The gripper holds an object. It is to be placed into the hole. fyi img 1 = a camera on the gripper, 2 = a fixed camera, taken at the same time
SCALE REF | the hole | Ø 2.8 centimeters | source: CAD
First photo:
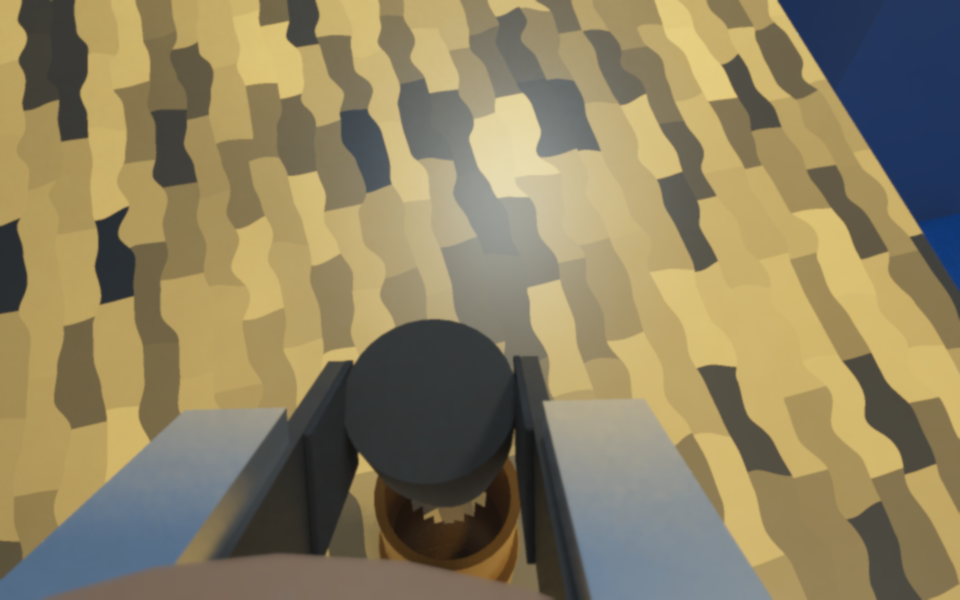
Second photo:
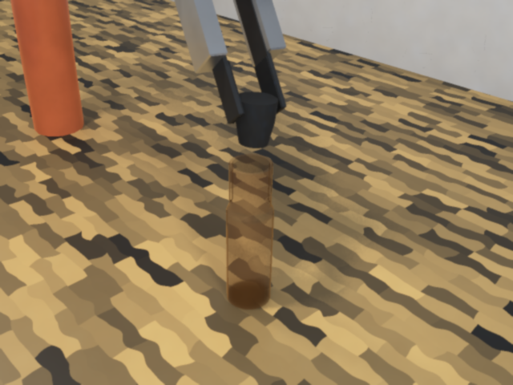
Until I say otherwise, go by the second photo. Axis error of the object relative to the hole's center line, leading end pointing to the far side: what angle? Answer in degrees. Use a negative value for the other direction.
-4
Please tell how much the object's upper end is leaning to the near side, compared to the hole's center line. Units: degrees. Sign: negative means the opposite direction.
-4
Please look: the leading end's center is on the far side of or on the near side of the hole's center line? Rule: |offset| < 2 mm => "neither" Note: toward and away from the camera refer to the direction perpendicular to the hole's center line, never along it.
near side
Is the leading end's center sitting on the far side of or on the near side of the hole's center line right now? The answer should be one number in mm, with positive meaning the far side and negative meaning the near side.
-3
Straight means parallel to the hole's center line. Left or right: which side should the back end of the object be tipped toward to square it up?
Left
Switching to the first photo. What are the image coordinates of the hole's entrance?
(447, 495)
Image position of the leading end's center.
(447, 455)
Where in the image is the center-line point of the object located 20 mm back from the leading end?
(437, 422)
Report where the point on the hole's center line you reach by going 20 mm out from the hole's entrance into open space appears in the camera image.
(446, 466)
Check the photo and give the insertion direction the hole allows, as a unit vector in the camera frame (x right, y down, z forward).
[-0.03, 0.49, 0.87]
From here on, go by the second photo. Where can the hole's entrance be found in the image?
(251, 163)
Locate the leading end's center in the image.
(253, 142)
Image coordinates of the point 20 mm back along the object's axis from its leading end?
(255, 115)
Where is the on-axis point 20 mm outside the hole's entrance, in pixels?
(251, 139)
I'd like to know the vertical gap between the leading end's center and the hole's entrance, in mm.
19
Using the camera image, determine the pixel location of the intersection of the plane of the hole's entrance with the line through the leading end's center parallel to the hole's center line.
(252, 165)
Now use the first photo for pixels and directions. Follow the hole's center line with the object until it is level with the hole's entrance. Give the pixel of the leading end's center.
(447, 482)
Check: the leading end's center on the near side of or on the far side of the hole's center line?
far side
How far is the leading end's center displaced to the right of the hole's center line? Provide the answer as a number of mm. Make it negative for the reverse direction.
0
